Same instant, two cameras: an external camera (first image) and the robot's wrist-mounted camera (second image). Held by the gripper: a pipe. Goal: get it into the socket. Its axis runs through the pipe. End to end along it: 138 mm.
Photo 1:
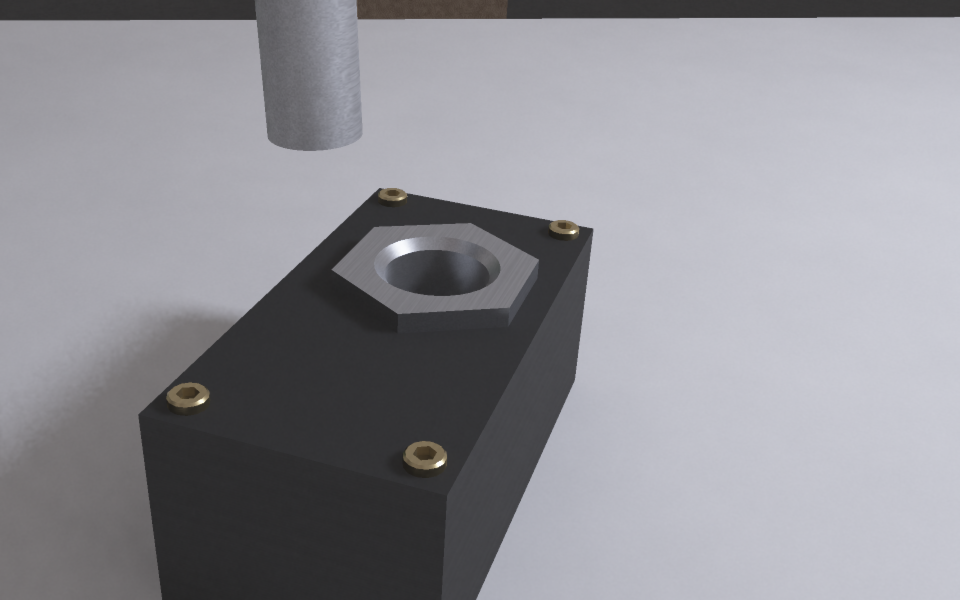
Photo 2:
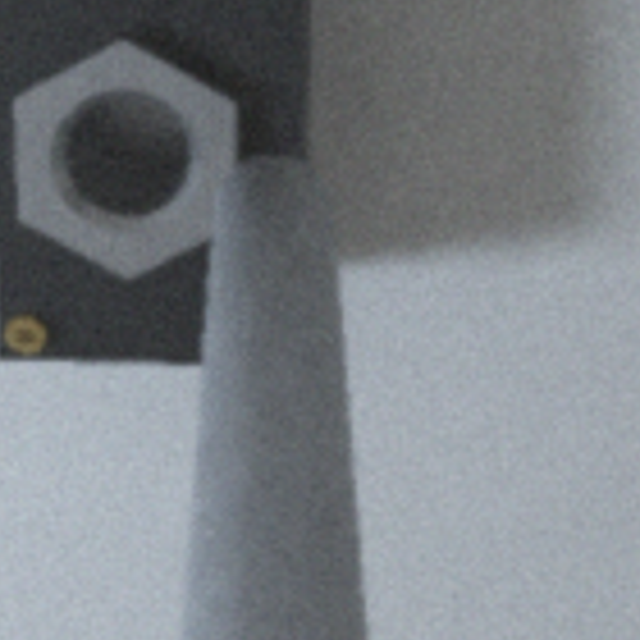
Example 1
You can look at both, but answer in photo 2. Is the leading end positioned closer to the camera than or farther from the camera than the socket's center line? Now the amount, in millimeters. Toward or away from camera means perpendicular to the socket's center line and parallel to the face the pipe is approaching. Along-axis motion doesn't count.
closer, 7 mm
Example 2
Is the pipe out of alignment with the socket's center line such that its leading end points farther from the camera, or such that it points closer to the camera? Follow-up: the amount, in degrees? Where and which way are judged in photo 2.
farther, 1°
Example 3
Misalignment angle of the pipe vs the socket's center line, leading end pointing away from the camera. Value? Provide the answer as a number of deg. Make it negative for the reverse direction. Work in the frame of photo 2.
+1
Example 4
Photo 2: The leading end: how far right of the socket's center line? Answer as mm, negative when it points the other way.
+24
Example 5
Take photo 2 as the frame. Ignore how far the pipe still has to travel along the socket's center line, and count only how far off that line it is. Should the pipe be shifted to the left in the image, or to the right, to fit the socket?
It should be shifted to the left.
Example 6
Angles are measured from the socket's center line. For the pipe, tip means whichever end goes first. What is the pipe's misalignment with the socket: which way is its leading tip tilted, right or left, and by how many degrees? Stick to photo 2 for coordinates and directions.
Left, 3 degrees
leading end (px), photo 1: [315, 133]
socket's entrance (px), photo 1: [437, 264]
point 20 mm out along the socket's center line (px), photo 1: [441, 168]
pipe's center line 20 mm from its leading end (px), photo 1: [307, 26]
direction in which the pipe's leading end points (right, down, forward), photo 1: [-0.01, 0.87, 0.49]
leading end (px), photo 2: [274, 210]
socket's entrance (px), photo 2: [126, 162]
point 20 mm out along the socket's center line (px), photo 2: [109, 208]
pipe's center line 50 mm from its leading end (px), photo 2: [274, 360]
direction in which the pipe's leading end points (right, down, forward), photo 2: [0.00, -0.29, 0.96]
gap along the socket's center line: 23 mm
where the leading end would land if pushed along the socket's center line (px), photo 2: [281, 157]
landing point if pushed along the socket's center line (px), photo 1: [317, 243]
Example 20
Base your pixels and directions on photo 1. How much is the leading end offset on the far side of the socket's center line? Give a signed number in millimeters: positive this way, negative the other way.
+8
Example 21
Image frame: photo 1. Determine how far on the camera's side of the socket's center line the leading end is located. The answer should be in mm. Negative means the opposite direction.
-8
